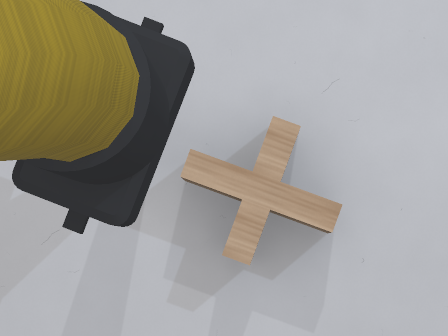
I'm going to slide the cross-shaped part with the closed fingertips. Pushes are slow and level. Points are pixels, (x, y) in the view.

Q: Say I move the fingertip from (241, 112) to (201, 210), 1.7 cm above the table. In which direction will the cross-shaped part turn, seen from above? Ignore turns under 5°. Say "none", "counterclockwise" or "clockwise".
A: counterclockwise
